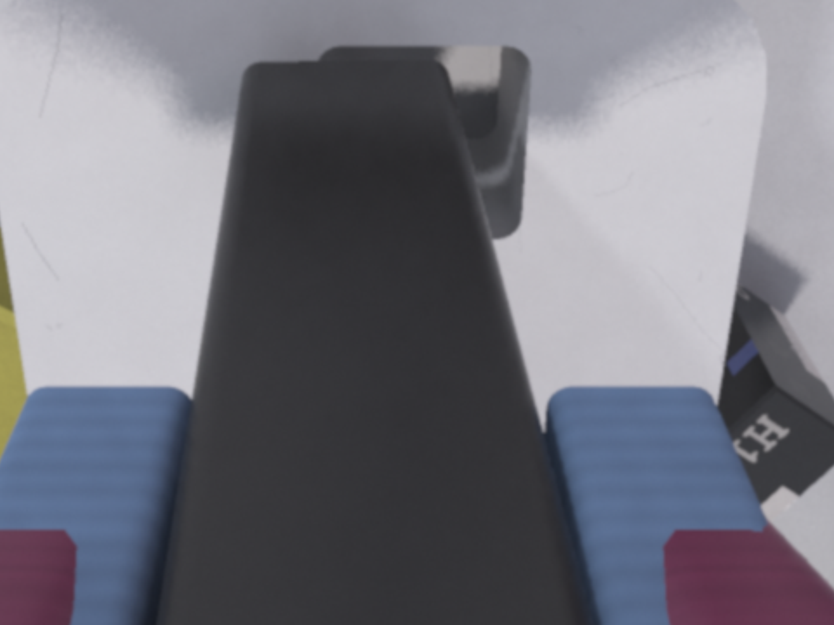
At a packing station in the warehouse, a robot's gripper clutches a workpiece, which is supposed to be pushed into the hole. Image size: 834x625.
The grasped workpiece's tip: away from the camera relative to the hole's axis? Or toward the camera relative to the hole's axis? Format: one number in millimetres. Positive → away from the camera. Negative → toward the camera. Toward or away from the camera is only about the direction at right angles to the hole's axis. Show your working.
Tip at [346, 156], hole at [421, 146]
Gap along the axis ≈ 2.5 mm
Pushed straight in, it lands at [346, 145]
Its miss has a component of 3.2 px toward the camera
Scale that way ≈ 9.51 px/mm
Offset = 3.2 / 9.51 = 0.3 mm
So: -0.3
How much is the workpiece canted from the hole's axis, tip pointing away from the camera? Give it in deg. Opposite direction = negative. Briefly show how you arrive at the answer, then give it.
If it were straight, the workpiece would be seen about 23° from end-on
It's seen about 25° from end-on
Its tail end leans 25 - 23 = 2° away from the camera, so its tip points toward the camera
So: -2
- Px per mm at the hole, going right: 10.3
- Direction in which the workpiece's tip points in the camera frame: [-0.04, -0.47, 0.88]
